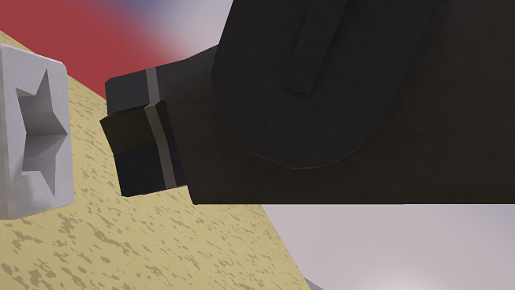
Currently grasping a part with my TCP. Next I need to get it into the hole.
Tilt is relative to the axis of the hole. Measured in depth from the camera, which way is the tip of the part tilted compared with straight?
Toward the camera
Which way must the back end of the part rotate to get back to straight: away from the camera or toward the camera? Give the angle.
Toward the camera, 5°
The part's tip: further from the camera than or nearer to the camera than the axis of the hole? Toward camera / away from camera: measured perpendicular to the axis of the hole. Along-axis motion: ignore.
Further
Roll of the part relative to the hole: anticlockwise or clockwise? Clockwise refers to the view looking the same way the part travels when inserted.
Anticlockwise
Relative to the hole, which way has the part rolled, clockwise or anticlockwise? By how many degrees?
Anticlockwise, 16°
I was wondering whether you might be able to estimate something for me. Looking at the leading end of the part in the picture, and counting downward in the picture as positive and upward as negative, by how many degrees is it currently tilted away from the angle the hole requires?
+10°
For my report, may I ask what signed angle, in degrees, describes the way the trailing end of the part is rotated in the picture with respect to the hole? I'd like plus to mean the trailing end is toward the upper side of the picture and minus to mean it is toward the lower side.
+10°
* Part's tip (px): [118, 144]
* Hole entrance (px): [42, 133]
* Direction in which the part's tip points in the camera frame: [-0.97, 0.21, 0.15]
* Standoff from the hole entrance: 10 mm
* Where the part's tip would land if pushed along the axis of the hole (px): [57, 147]
